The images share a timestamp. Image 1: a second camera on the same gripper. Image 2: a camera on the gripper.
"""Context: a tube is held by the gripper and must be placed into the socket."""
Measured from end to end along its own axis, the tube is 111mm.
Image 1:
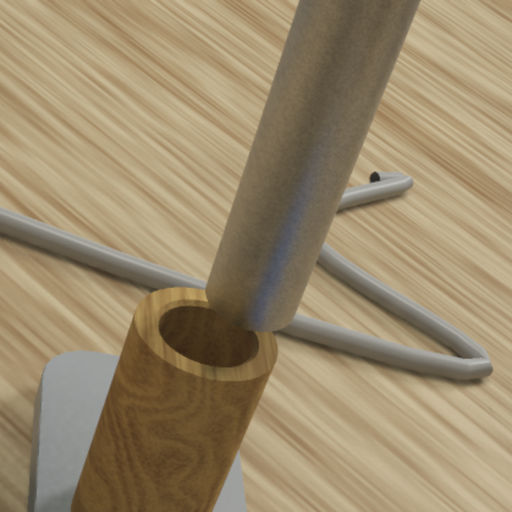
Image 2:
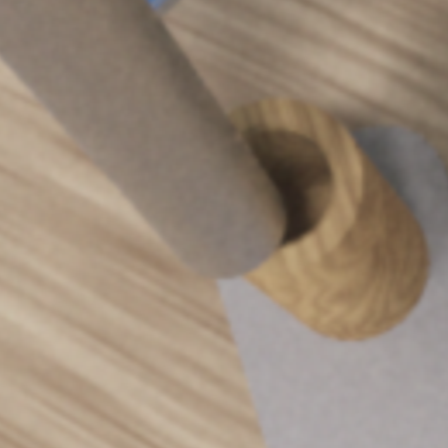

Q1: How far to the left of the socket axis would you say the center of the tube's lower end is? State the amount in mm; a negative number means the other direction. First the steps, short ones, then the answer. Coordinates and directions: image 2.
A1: Tip at (226, 222), socket at (272, 185)
Gap along the axis ≈ 4.8 mm
Pushed straight in, it lands at (238, 232)
Its miss has a component of 34.9 px to the left
Scale that way ≈ 7.98 px/mm
Offset = 34.9 / 7.98 = 4.4 mm
Final answer: 4.4

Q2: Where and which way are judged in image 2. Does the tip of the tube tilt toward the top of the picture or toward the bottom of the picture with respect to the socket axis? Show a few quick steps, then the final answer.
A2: Tip at (226, 222)
50 mm back along its center line: (75, 28)
If it were straight, that would be at (61, 89)
The difference has a component of 60.2 px toward the top of the picture
At about 9.87 px/mm, that's 60.2 / 9.87 = 6.1 mm
Its back end leans asin(6.1 / 50) = 7° that way, so its tip points toward the bottom of the picture
Final answer: Down

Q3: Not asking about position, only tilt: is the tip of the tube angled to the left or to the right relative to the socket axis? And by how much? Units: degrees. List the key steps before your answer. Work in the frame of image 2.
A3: Tip at (226, 222)
50 mm back along its center line: (75, 28)
If it were straight, that would be at (61, 89)
The difference has a component of 12.9 px to the right
At about 10.06 px/mm, that's 12.9 / 10.06 = 1.3 mm
Its back end leans asin(1.3 / 50) = 1° that way, so its tip points to the left
Final answer: Left, 1°

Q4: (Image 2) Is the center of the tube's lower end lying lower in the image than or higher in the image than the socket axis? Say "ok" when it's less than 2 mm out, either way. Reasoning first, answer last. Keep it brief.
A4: Tip at (226, 222), socket at (272, 185)
Gap along the axis ≈ 4.8 mm
Pushed straight in, it lands at (238, 232)
Its miss has a component of 44.2 px toward the bottom of the picture
Scale that way ≈ 7.92 px/mm
Offset = 44.2 / 7.92 = 5.6 mm
Final answer: Lower
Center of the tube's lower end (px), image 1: (251, 299)
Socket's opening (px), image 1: (208, 332)
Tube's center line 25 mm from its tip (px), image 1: (297, 171)
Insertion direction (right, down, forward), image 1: [-0.40, 0.76, 0.51]
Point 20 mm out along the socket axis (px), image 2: (221, 136)
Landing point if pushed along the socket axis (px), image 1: (241, 323)
